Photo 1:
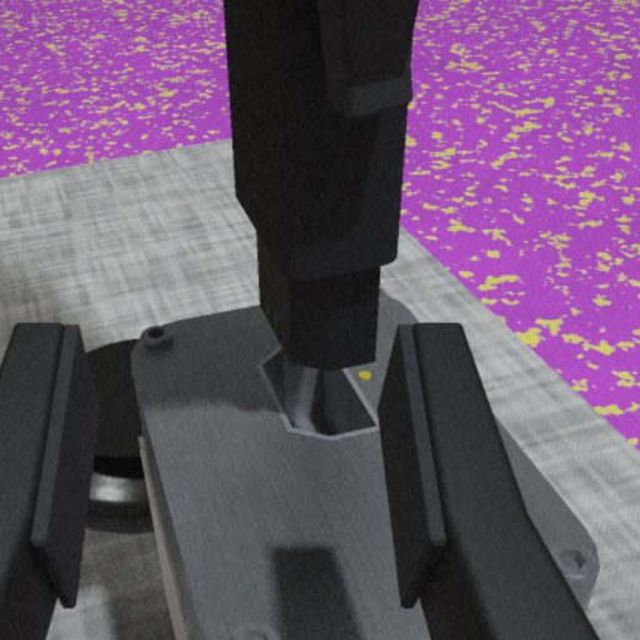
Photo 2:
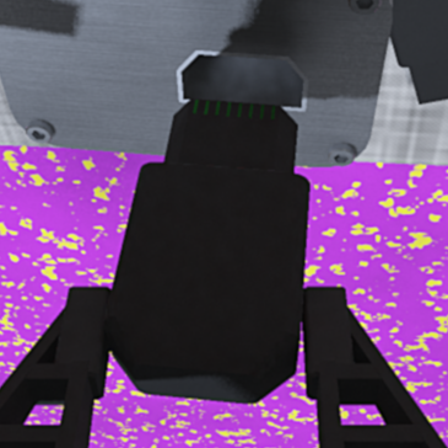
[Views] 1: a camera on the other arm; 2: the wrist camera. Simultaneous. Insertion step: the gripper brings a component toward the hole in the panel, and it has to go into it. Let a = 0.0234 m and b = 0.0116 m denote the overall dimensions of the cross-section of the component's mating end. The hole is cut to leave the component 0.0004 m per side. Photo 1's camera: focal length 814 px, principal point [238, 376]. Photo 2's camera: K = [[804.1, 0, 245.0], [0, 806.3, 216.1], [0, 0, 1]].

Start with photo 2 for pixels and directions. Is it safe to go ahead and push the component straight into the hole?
Yes. It's lined up and straight, so guide it straight in.
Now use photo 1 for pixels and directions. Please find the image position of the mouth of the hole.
[312, 387]
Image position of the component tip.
[310, 327]
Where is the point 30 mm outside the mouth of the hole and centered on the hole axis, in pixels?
[312, 219]
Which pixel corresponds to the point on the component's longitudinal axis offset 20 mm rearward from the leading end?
[310, 207]
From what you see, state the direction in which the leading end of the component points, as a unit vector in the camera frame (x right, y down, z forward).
[0.06, 0.79, 0.61]
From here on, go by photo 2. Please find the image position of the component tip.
[235, 123]
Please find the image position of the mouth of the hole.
[242, 81]
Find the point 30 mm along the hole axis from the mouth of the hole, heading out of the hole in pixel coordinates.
[225, 199]
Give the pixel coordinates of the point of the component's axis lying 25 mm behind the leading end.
[219, 230]
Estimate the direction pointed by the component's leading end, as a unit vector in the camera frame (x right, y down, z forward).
[0.10, -0.79, 0.61]
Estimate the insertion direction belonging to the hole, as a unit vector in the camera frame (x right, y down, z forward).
[0.10, -0.79, 0.61]
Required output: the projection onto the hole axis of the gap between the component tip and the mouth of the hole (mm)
11.9
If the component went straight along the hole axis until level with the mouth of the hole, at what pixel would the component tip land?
[242, 79]
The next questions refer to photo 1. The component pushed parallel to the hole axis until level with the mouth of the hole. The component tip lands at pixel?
[310, 388]
